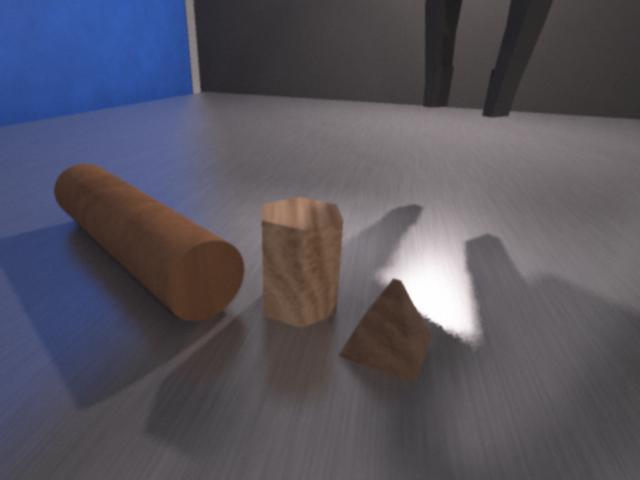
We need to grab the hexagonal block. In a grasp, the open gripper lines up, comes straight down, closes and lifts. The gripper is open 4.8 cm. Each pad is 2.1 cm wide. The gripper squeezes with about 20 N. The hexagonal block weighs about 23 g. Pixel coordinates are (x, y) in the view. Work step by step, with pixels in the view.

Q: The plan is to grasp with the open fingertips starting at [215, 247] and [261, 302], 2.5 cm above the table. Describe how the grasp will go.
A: Way in: a finger hits the rod at [188, 229].
Answer: A finger hits the rod on the way in.
